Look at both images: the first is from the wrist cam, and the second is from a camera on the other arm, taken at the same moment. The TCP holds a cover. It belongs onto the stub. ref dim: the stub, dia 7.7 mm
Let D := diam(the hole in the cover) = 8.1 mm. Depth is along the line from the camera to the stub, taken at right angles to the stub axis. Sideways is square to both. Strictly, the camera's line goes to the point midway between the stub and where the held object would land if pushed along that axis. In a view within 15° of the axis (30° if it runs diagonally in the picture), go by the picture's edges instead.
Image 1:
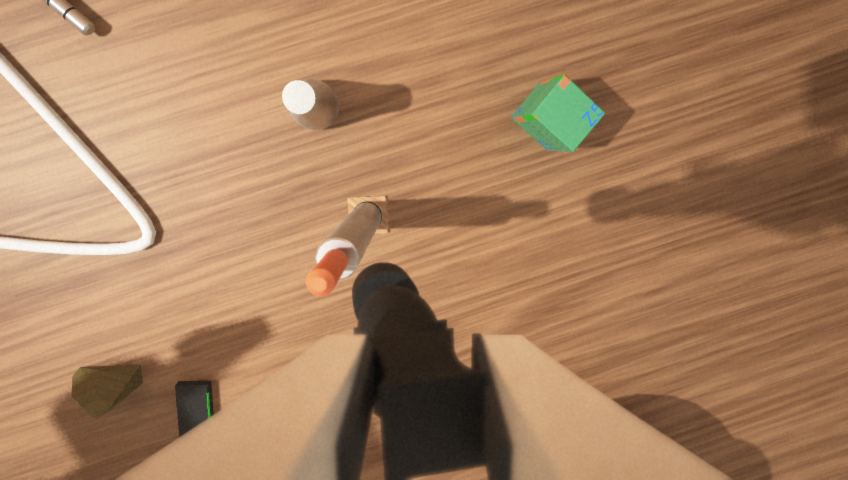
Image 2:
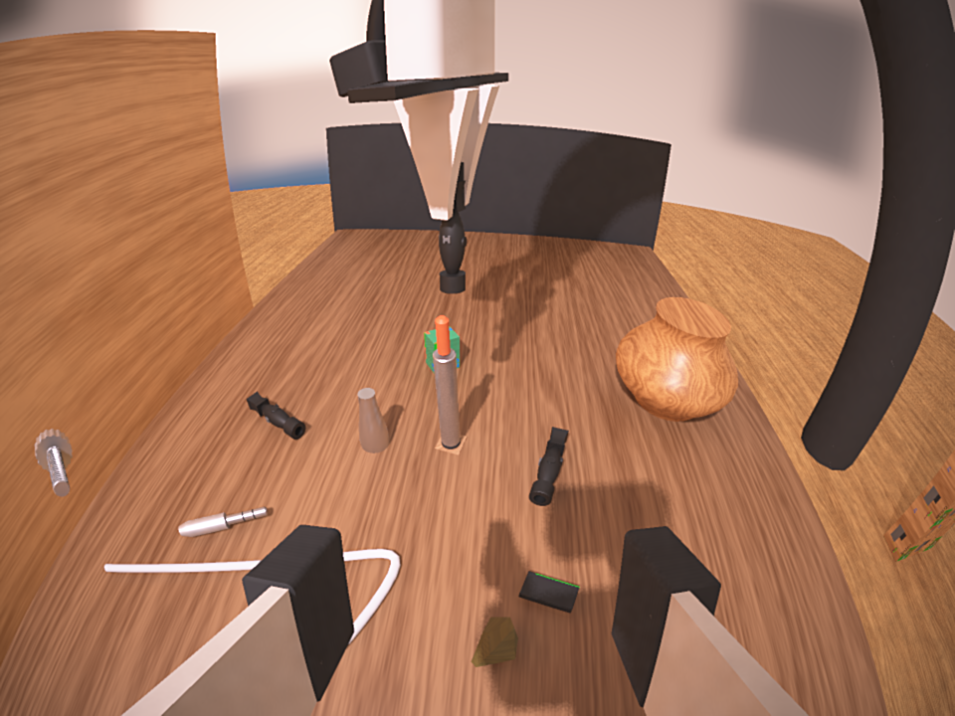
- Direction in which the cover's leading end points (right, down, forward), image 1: [-0.18, -0.15, 0.97]

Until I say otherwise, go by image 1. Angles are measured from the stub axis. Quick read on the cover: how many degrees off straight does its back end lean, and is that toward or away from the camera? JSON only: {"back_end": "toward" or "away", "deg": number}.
{"back_end": "toward", "deg": 8}
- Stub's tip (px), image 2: (441,317)
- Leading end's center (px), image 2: (452,289)
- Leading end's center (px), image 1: (382,292)
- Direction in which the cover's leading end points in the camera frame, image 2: [-0.01, 0.88, 0.47]
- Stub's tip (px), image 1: (319,284)
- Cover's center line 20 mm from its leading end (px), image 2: (452,256)
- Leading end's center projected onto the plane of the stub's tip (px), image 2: (453,301)
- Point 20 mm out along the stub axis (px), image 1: (299,312)

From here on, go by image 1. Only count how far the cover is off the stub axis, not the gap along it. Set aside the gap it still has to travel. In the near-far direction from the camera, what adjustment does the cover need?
Move it farther from the camera.

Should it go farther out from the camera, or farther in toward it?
Farther out from the camera, 8.4 mm.
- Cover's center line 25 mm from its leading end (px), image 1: (395,324)
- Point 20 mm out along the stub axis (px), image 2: (439,287)
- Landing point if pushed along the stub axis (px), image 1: (385,282)

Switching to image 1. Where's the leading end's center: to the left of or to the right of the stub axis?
Right

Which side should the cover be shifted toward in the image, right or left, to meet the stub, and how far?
Left, 15.3 mm

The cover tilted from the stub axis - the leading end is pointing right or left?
Left

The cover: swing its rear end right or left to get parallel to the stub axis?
Left
